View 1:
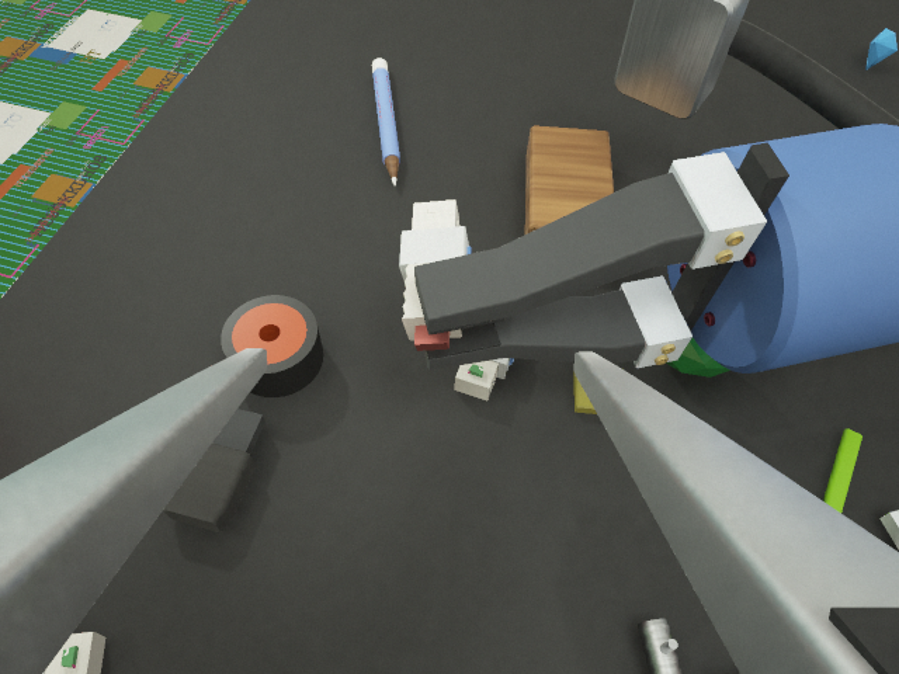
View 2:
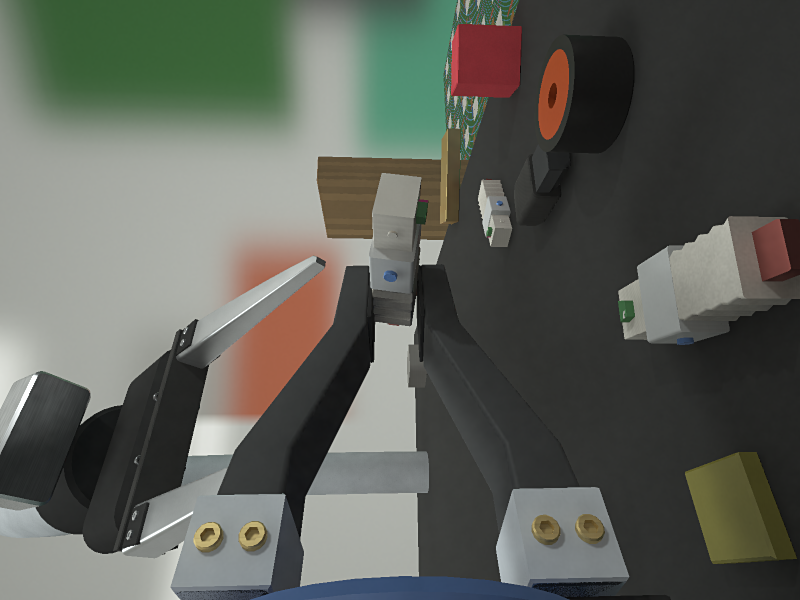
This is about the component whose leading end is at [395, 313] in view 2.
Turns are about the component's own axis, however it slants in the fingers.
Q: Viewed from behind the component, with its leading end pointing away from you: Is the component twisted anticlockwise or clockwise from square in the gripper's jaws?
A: clockwise
